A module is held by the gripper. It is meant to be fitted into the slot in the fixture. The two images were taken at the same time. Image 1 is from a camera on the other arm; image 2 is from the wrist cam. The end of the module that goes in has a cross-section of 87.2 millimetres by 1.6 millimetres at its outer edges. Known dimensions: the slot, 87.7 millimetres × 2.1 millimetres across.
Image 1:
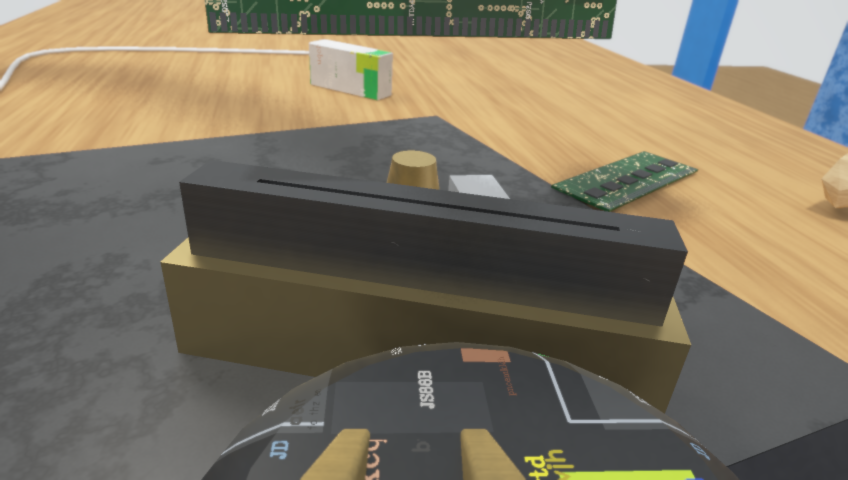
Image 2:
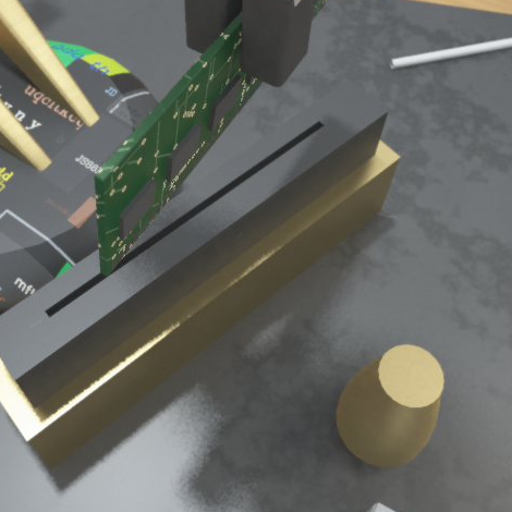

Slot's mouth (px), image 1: [431, 203]
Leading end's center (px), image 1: [420, 36]
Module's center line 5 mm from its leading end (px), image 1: [420, 11]
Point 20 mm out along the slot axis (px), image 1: [437, 122]
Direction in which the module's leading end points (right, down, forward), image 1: [-0.02, 0.92, 0.40]
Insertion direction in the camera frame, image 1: [-0.06, 0.87, 0.49]
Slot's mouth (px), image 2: [196, 210]
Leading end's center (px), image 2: [230, 117]
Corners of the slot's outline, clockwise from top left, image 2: [50, 306], [314, 123], [320, 128], [55, 313]
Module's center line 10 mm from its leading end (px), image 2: [236, 86]
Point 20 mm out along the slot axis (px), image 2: [194, 163]
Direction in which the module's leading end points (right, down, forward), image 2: [-0.11, 0.52, 0.85]
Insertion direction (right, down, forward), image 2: [0.00, 0.56, 0.83]
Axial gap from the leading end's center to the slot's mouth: 37 mm
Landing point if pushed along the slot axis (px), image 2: [227, 211]
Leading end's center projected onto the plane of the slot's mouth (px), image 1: [411, 191]

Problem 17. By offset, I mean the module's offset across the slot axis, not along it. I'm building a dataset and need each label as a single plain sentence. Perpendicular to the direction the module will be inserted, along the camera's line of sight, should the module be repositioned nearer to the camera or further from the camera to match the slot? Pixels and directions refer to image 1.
It should be repositioned nearer to the camera.

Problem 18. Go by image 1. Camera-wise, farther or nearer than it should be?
Farther

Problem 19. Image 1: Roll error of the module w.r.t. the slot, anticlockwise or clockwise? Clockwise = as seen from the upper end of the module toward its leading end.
Anticlockwise

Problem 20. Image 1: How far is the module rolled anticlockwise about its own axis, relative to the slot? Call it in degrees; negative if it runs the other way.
18

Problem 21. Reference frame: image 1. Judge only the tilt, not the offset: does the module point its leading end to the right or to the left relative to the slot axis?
Right

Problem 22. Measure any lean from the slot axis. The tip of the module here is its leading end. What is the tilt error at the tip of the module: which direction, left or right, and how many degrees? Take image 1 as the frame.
Right, 2°

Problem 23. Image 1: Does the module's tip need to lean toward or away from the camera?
It needs to lean away from the camera.
